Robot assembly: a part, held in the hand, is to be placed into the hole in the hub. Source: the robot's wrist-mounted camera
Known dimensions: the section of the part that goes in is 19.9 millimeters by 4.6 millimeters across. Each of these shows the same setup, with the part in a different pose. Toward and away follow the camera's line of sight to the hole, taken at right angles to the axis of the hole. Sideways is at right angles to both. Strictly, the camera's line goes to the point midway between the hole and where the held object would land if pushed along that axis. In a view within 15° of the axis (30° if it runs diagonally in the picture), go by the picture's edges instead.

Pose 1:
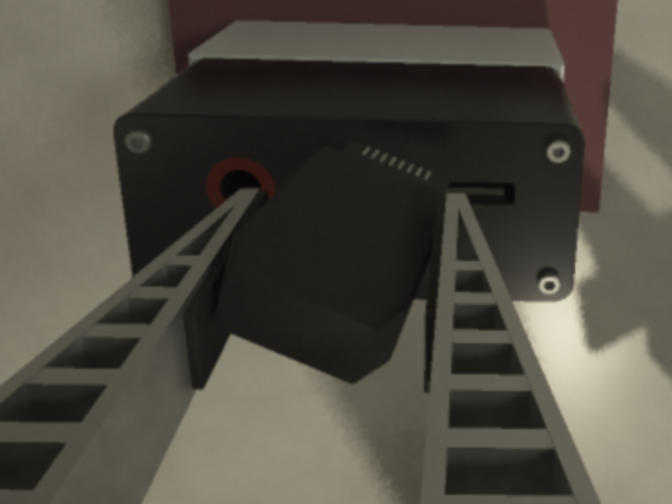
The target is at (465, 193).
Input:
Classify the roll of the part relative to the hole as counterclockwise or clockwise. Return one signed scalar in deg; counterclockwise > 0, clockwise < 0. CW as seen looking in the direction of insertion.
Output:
-17.8
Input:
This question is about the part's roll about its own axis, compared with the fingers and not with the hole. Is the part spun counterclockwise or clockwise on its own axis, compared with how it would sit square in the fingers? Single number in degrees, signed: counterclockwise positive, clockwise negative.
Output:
-18.0
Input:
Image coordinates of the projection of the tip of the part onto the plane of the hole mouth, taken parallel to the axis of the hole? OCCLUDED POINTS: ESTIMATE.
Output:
(402, 145)
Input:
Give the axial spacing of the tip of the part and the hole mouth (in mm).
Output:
10

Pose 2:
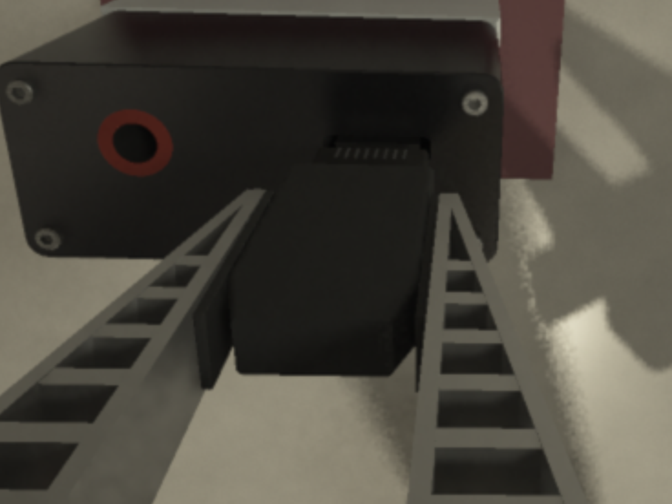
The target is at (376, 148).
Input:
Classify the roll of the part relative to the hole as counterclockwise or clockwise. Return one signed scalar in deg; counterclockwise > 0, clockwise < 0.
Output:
0.0
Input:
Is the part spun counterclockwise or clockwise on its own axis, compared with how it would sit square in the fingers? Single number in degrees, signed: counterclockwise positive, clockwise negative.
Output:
0.0
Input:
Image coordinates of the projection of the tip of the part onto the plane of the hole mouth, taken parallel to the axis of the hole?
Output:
(376, 148)
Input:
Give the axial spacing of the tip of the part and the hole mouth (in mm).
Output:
4

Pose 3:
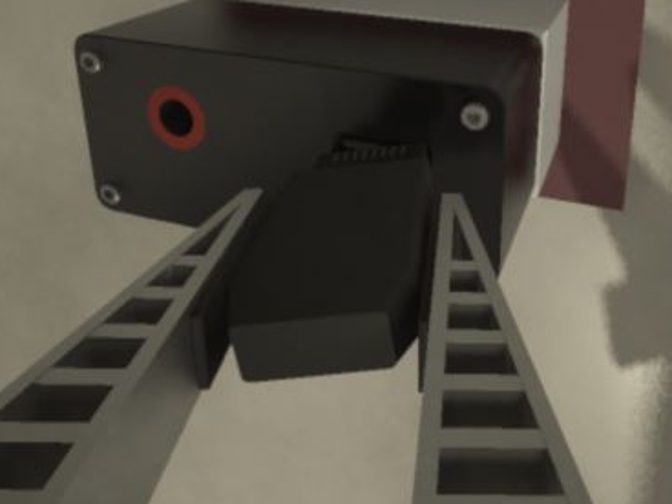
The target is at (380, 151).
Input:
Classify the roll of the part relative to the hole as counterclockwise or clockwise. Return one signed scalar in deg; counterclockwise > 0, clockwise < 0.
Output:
8.2
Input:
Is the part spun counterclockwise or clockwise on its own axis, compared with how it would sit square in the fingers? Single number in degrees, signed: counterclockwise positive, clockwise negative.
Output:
8.2
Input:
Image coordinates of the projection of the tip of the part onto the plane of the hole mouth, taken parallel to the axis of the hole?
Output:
(380, 152)
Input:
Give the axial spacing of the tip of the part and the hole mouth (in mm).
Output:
3

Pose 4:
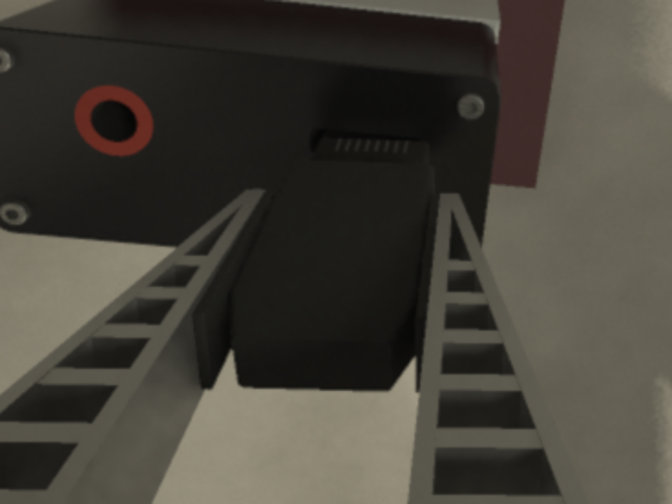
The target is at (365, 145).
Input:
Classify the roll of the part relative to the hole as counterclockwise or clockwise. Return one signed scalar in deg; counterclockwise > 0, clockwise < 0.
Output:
4.4
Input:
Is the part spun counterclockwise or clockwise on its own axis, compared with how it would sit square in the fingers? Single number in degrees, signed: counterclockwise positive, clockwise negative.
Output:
-0.4
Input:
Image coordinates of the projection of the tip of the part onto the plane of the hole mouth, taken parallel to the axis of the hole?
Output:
(375, 147)
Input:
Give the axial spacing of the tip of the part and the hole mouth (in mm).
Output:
1
